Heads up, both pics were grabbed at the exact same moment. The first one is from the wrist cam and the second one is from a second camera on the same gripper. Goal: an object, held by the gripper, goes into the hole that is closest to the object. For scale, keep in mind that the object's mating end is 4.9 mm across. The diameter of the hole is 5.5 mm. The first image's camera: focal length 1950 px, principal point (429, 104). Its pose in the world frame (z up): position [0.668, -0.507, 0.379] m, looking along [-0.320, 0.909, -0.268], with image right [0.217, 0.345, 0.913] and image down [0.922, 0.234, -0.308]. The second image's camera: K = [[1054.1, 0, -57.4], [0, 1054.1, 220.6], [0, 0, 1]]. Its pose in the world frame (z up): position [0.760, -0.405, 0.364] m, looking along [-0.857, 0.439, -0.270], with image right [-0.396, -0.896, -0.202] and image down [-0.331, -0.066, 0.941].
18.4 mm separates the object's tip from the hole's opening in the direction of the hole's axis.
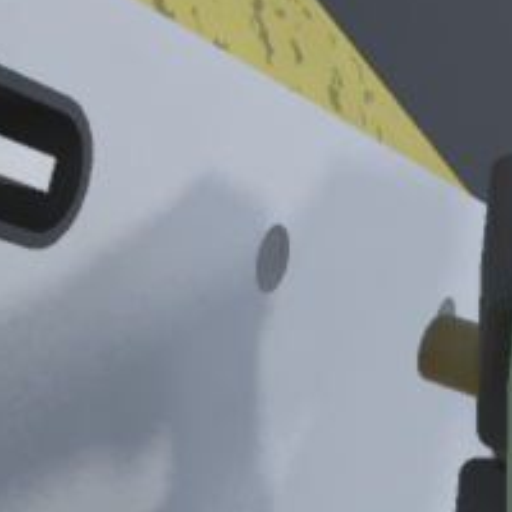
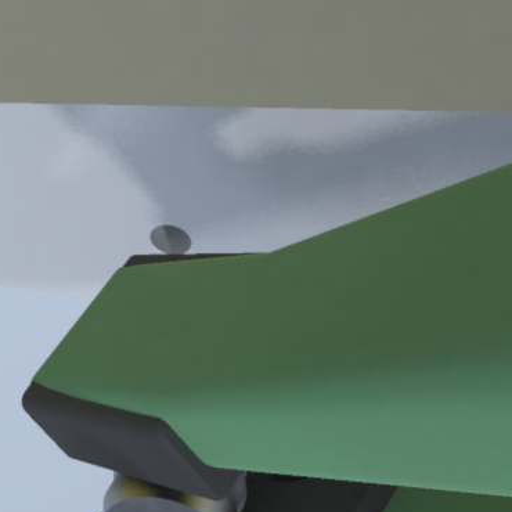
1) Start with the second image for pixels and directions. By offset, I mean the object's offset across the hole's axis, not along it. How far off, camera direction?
7 mm too close to the camera.
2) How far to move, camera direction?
7 mm away from the camera.
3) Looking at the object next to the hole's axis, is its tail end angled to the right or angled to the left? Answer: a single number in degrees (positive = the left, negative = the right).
-1
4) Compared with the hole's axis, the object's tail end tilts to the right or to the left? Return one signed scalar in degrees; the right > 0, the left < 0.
1
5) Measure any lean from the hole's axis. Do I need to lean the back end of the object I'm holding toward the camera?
No.
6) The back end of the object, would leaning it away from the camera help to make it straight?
Yes
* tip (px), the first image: (433, 345)
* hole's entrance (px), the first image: (272, 258)
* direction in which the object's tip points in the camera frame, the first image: [-0.86, -0.24, 0.45]
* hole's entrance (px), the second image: (170, 240)
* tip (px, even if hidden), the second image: (213, 331)
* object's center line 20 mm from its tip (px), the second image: (181, 467)
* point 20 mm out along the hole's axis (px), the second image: (132, 357)
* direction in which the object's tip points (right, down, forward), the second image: [0.34, -0.61, 0.72]
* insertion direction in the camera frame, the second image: [0.36, -0.69, 0.63]
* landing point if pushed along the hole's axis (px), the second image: (242, 220)
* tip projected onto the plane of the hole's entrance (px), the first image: (203, 296)
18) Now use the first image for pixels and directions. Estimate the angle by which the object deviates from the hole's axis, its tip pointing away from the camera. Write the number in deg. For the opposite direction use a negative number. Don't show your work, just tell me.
3
